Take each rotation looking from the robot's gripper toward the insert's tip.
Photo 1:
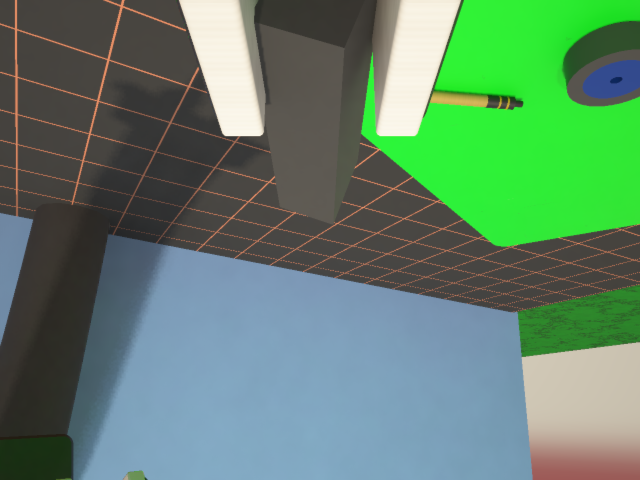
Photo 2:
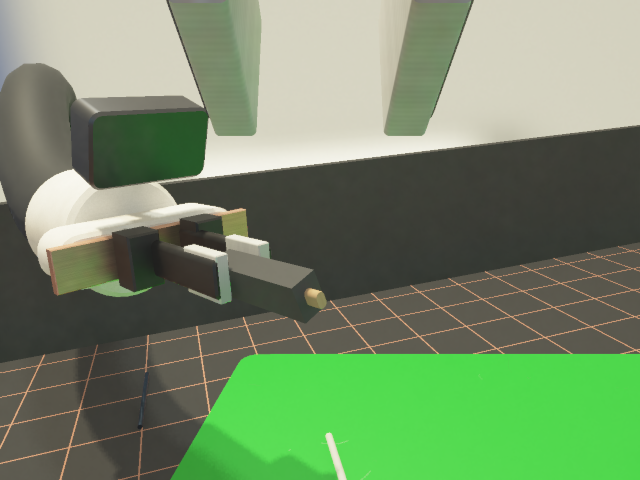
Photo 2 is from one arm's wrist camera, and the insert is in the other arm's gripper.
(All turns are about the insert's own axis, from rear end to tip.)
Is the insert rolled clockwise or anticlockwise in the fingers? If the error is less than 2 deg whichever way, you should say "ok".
Clockwise
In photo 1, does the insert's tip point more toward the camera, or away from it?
Away
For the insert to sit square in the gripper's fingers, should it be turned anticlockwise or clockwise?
Anticlockwise
